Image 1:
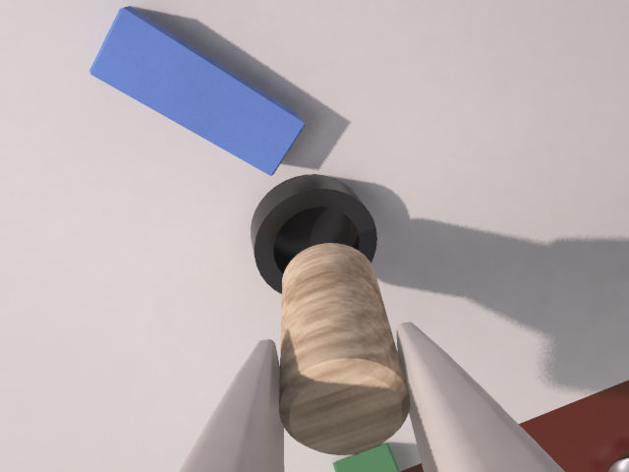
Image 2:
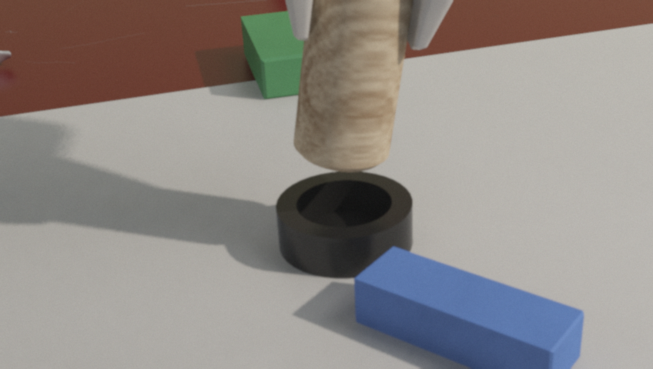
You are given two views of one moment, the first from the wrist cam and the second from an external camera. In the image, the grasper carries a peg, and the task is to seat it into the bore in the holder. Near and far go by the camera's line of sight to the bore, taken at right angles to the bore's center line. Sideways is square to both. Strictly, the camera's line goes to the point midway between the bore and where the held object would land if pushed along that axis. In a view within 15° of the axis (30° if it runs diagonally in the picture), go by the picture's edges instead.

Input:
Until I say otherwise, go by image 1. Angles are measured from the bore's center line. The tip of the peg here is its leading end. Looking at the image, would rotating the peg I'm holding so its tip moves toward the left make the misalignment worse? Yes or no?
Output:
No

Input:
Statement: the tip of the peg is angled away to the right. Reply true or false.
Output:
true

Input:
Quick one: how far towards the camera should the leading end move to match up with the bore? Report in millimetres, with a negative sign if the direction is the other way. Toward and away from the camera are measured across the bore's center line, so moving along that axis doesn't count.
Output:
3.6
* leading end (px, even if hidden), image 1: (328, 280)
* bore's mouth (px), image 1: (317, 247)
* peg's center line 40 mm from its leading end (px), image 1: (341, 382)
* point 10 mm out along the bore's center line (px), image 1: (324, 263)
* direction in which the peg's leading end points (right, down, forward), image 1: [-0.04, -0.47, 0.88]
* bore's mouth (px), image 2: (344, 202)
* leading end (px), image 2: (340, 153)
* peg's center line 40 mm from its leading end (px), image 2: (358, 13)
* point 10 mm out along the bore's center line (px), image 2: (342, 170)
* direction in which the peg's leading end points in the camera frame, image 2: [-0.11, 0.88, 0.45]
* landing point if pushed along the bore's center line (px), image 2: (342, 196)
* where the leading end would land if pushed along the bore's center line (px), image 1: (318, 257)

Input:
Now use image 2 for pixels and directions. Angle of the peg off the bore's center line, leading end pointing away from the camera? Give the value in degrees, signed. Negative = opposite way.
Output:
-1

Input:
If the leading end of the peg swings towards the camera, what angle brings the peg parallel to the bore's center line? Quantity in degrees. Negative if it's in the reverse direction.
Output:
-1

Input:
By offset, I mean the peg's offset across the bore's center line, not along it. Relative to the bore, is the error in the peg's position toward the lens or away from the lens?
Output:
Away from the lens

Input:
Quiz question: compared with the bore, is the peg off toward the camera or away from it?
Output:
Away from it
